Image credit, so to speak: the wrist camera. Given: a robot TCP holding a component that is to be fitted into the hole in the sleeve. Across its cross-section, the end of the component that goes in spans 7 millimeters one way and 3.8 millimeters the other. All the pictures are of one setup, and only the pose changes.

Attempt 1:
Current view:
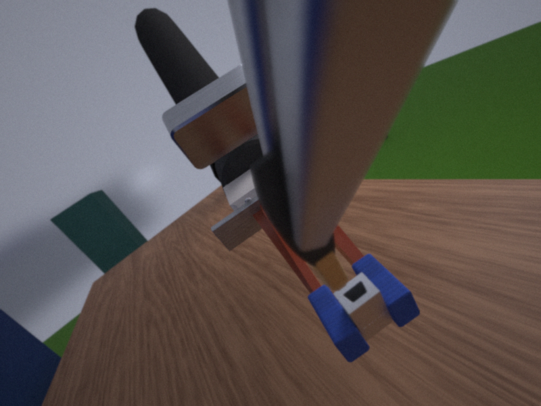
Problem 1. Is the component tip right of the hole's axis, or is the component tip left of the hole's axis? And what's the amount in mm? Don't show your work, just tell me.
3 mm left
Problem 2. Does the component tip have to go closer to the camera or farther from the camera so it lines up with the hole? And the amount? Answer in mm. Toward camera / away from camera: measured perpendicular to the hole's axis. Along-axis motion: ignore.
3 mm farther
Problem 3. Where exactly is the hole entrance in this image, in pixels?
(355, 292)

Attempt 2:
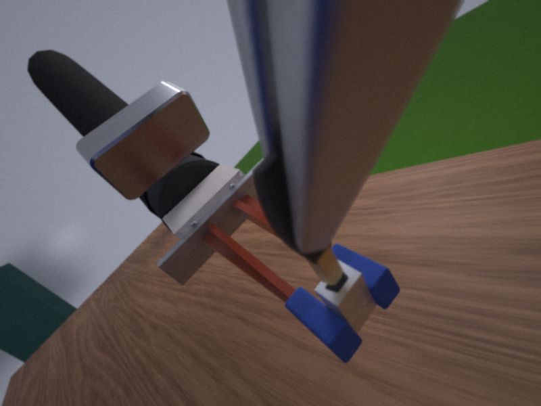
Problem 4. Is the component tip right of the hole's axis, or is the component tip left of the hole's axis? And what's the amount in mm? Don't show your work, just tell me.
0 mm
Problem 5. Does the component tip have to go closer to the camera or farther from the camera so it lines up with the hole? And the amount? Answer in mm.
0 mm
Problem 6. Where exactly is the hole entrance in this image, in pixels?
(337, 281)

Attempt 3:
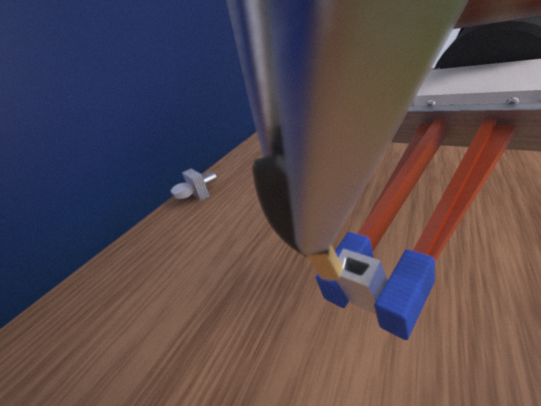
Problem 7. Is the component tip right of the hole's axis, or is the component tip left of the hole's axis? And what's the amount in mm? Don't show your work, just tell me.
7 mm left
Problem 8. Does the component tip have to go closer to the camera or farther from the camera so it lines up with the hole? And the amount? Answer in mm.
1 mm farther
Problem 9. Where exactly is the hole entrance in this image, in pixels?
(354, 266)

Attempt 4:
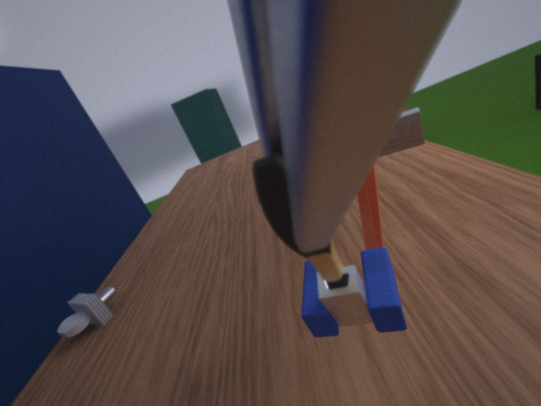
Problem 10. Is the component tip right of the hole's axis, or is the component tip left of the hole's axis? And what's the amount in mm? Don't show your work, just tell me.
0 mm
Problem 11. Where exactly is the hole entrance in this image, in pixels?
(337, 281)

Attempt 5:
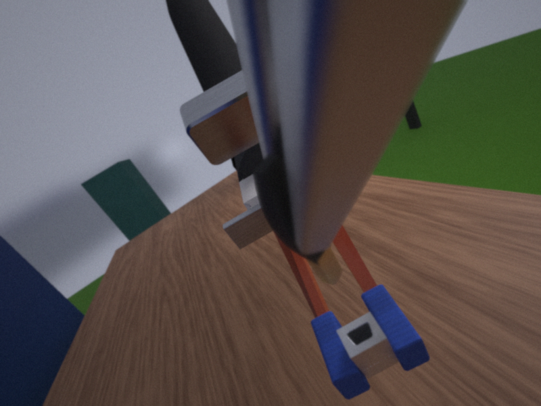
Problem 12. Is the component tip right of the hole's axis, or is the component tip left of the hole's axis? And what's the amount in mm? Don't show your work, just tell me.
1 mm left
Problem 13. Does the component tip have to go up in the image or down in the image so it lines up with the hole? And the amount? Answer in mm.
11 mm down
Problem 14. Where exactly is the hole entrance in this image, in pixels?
(360, 334)
